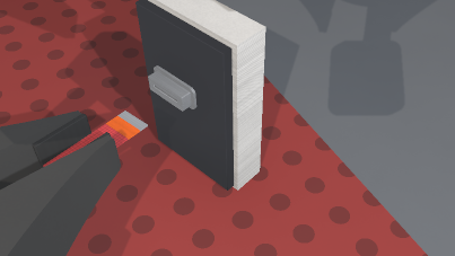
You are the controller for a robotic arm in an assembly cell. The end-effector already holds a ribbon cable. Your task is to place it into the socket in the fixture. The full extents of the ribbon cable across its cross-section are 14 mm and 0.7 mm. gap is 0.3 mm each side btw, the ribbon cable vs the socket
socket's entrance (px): [165, 93]
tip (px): [136, 118]
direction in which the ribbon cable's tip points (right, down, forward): [0.64, -0.54, 0.55]
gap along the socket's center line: 19 mm
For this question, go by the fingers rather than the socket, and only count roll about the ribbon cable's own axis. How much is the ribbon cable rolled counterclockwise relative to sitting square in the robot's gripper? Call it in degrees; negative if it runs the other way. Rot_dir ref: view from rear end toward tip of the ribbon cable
+5
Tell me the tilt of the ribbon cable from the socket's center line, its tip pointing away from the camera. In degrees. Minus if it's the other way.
0
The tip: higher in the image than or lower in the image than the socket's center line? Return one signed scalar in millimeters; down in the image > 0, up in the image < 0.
+2
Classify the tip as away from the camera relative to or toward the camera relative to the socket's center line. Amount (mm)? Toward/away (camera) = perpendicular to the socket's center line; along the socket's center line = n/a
5 mm toward
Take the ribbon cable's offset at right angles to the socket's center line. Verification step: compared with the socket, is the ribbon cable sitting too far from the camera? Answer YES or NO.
NO
